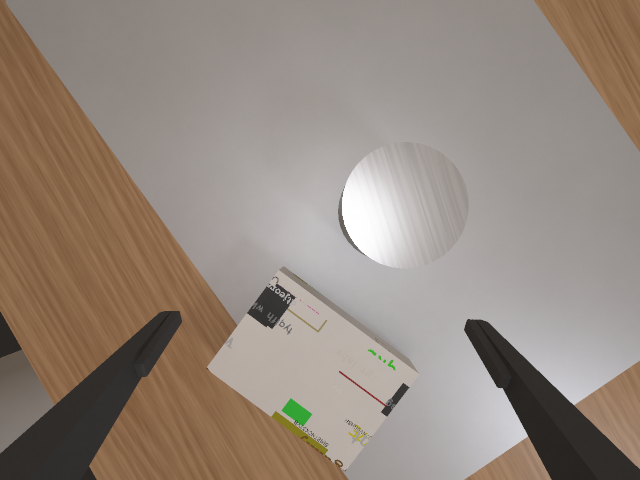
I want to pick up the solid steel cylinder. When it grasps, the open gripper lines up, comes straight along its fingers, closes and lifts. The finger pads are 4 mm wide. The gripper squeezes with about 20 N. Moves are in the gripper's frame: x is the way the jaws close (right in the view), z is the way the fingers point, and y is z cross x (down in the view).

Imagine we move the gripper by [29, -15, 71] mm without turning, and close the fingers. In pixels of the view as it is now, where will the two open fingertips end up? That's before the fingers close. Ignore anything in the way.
[301, 193] and [471, 197]

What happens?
It's held firmly, and lifts cleanly.
